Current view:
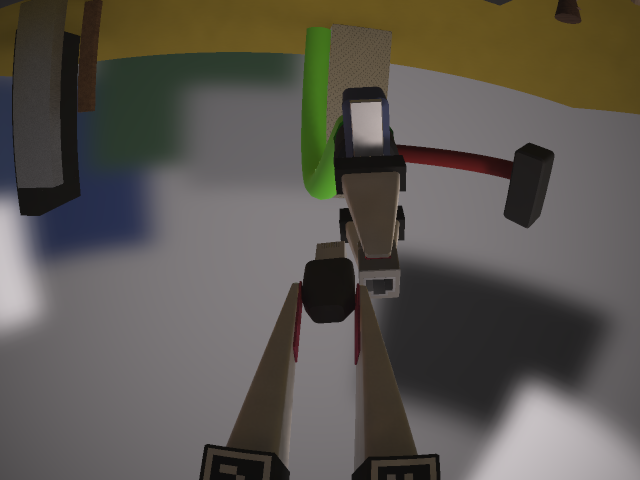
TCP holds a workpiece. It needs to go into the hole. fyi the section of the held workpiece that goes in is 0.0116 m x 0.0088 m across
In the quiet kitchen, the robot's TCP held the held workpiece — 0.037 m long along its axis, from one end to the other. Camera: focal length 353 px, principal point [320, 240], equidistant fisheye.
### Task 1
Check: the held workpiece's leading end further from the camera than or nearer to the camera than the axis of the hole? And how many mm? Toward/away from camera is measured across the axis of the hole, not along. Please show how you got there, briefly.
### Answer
Leading end at [332, 248], hole at [379, 285]
Gap along the axis ≈ 0.1 mm
Pushed straight in, it lands at [332, 247]
Its miss has a component of 38.3 px nearer to the camera
Scale that way ≈ 1.73 px/mm
Offset = 38.3 / 1.73 = 22.1 mm
Final answer: 22.1 mm nearer

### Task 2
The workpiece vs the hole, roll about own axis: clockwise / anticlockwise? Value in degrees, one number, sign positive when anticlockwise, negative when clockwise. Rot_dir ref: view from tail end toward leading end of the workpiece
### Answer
+4

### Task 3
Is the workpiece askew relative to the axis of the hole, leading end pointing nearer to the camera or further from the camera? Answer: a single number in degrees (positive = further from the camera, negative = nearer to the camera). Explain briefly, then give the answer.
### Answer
Leading end at [332, 248]
30 mm back along its center line: [328, 300]
If it were straight, that would be at [328, 300]
The difference has a component of 0.0 px nearer to the camera
At about 1.95 px/mm, that's 0.0 / 1.95 = 0.0 mm
Its tail end leans asin(0.0 / 30) = 0° that way
Final answer: 0

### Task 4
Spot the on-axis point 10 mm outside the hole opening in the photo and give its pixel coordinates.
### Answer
[380, 301]

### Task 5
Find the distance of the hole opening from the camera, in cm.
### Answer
16.2 cm

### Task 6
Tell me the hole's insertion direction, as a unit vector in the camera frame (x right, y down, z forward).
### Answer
[0.07, -0.60, 0.80]

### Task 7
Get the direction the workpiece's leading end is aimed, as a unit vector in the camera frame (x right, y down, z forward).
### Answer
[0.07, -0.60, 0.80]

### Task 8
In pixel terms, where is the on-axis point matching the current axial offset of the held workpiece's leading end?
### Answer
[379, 285]
